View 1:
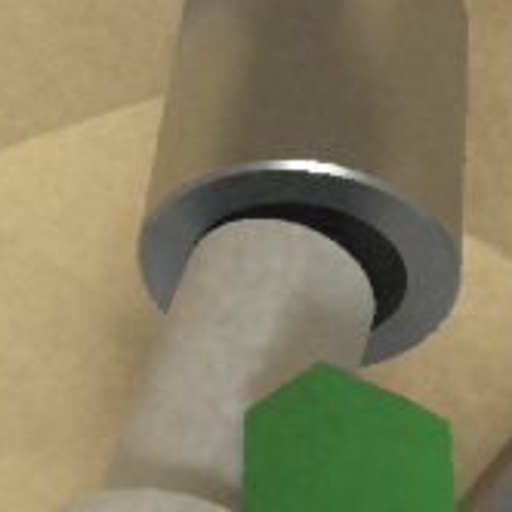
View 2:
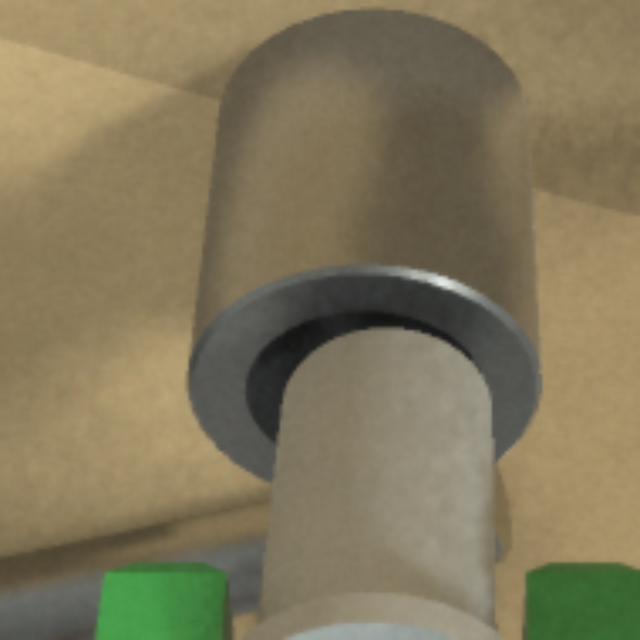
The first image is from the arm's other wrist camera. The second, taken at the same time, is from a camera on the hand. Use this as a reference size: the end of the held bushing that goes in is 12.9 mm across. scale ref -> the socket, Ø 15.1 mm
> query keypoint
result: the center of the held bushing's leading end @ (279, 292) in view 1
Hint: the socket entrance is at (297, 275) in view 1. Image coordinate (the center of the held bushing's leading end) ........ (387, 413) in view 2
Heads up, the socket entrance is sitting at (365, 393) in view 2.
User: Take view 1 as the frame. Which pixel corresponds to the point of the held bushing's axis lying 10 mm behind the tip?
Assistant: (241, 406)
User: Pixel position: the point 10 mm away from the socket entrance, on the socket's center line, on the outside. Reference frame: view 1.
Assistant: (284, 399)
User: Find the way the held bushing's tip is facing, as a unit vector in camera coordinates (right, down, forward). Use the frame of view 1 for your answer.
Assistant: [0.20, -0.50, 0.84]
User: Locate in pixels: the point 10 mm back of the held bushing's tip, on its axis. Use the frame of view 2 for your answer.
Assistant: (381, 528)
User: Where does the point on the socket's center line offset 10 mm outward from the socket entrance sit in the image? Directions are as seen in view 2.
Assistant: (360, 525)
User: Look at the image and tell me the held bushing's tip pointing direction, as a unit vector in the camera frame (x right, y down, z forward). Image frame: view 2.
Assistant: [-0.03, -0.43, 0.90]
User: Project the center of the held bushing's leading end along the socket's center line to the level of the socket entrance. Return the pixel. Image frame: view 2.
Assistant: (388, 367)
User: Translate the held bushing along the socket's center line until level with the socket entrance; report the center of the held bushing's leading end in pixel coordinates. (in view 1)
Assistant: (284, 249)
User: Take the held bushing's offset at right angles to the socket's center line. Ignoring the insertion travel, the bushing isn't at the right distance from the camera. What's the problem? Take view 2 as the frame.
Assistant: It's too close to the camera.
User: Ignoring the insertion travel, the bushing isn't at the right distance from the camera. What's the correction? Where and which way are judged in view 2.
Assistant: Move it farther from the camera.
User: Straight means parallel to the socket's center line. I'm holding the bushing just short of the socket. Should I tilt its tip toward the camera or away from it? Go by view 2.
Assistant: Toward the camera.
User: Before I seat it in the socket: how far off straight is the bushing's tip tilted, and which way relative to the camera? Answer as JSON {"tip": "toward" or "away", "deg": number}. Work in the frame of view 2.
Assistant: {"tip": "away", "deg": 10}
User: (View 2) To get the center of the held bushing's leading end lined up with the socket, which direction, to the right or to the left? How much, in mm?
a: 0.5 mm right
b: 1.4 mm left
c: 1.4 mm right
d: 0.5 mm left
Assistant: b
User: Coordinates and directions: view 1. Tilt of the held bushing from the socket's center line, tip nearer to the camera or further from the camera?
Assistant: Further
